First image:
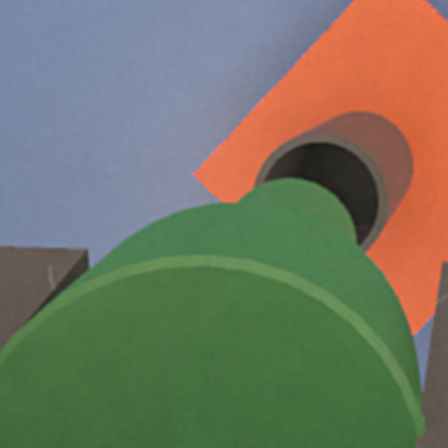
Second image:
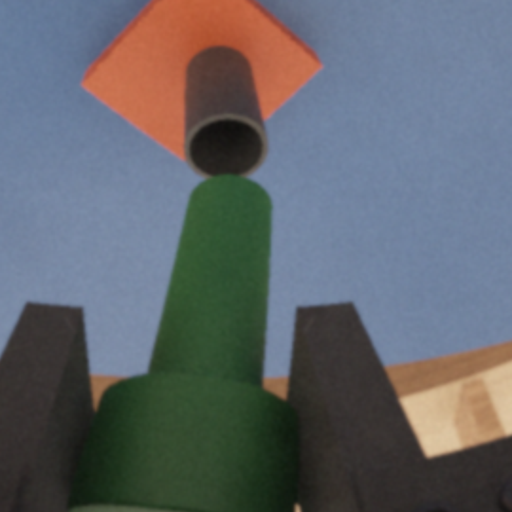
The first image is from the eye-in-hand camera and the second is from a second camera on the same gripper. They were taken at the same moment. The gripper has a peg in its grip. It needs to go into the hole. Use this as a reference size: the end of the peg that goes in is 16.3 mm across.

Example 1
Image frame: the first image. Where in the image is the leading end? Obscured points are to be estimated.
(288, 244)
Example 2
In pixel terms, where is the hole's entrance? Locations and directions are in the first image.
(319, 201)
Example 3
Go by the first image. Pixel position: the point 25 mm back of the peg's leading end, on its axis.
(267, 300)
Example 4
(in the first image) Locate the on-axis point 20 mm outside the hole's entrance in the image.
(287, 230)
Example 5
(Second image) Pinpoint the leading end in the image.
(230, 201)
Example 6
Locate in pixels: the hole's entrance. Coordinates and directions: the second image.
(226, 149)
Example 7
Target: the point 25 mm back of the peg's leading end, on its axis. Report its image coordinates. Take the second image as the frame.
(217, 299)
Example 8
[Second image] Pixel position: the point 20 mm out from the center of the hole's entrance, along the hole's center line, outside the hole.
(231, 207)
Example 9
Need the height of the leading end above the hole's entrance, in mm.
20.2
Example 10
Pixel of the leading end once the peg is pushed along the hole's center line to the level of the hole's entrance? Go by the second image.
(225, 143)
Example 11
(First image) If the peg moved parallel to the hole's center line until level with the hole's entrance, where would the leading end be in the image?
(321, 213)
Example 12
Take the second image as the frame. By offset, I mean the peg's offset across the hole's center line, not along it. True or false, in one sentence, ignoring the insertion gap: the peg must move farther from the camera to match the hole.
True, it must move farther from the camera.
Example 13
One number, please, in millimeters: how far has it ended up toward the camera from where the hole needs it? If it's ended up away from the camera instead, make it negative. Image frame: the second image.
+1.6 mm
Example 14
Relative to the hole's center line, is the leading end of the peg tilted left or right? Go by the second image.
right
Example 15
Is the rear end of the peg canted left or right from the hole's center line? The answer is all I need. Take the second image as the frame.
left
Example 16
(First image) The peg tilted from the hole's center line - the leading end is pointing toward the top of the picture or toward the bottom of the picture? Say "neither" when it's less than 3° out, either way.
neither
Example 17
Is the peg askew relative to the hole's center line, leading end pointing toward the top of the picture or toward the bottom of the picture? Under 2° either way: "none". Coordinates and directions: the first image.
none
